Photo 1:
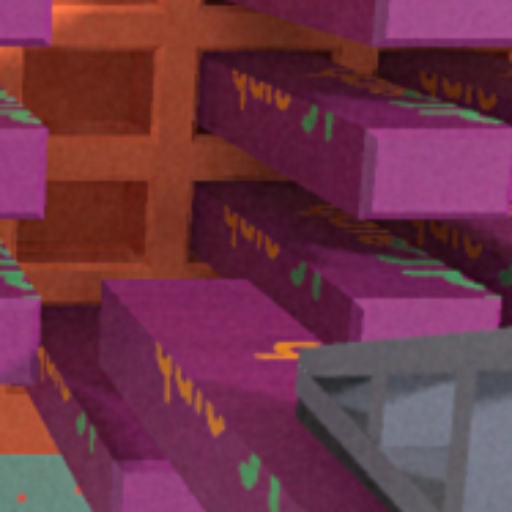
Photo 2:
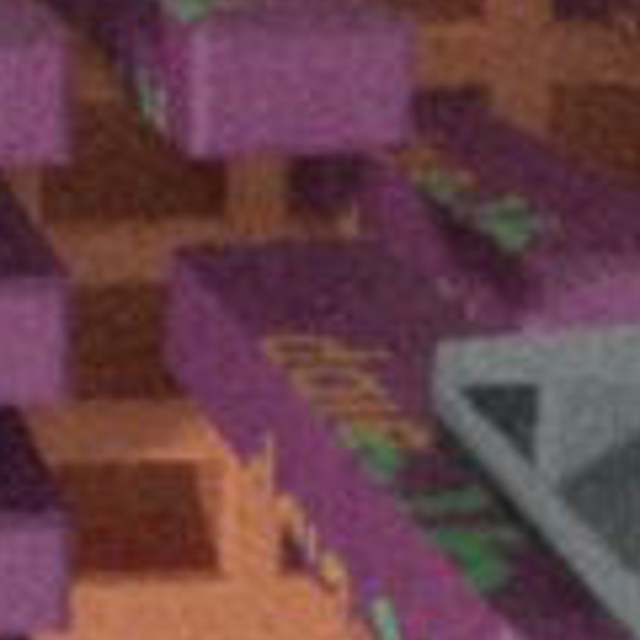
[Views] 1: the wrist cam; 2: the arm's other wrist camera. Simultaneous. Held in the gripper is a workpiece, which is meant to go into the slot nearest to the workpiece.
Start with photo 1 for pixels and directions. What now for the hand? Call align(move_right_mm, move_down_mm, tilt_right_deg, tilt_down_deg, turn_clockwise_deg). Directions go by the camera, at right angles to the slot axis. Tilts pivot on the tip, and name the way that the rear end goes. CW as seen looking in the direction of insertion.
align(0.3, 0.0, 0, 0, 0)
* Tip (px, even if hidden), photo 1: (169, 318)
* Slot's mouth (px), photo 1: (83, 223)
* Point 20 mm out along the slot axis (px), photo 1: (117, 260)
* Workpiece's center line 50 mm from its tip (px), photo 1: (340, 501)
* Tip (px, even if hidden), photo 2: (269, 298)
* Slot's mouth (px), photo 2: (135, 163)
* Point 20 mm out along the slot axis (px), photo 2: (186, 216)
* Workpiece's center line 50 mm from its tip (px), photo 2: (525, 565)
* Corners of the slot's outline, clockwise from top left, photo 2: (41, 105), (230, 98), (229, 219), (41, 226)
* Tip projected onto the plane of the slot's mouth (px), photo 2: (138, 162)
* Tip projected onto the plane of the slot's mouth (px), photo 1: (80, 223)
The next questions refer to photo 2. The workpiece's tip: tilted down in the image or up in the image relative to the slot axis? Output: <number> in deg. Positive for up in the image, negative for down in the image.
0
